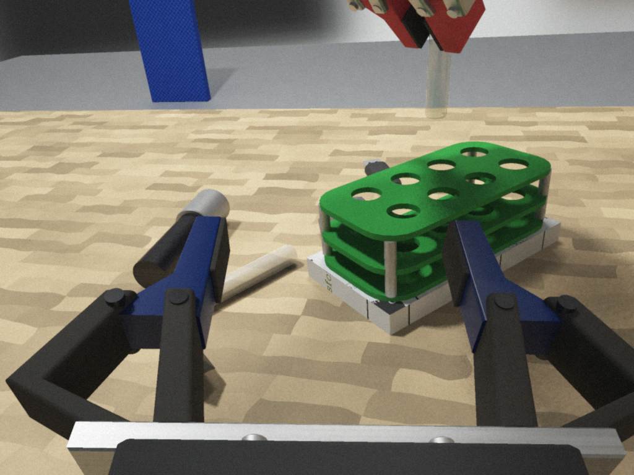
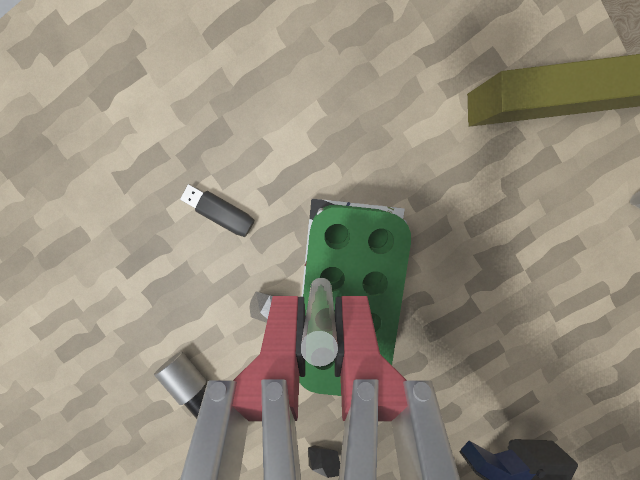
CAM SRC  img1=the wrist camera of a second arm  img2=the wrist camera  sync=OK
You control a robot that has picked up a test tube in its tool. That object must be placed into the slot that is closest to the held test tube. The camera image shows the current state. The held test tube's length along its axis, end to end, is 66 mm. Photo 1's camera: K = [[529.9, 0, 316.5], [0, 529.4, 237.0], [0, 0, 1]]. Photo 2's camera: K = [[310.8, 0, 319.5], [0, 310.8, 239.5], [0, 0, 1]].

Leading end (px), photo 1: (435, 116)
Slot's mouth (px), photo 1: (441, 164)
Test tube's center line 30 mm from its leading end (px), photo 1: (439, 53)
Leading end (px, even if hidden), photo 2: (321, 287)
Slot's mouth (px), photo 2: (332, 279)
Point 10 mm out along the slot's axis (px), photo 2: (332, 284)
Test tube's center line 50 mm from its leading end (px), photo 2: (319, 327)
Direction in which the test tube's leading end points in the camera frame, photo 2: [0.01, -0.11, 0.99]
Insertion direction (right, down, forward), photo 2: [0.01, -0.16, 0.99]
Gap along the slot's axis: 2.32 cm
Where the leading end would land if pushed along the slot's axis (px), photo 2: (321, 275)
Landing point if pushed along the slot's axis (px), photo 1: (434, 160)
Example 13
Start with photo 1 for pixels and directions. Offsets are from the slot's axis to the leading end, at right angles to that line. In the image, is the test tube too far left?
Yes
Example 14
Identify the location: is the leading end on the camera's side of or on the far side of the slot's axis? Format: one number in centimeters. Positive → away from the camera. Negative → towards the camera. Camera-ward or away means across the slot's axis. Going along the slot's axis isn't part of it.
0.56
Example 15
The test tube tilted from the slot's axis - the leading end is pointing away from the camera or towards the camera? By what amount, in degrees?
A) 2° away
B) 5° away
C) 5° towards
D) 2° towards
D
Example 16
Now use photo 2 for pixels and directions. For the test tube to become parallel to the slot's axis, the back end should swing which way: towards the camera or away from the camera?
Away
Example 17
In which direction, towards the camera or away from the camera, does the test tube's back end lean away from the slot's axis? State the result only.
Towards
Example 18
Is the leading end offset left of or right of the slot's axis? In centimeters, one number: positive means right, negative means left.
-0.60
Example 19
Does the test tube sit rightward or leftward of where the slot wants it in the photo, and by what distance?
Leftward, 6.0 mm
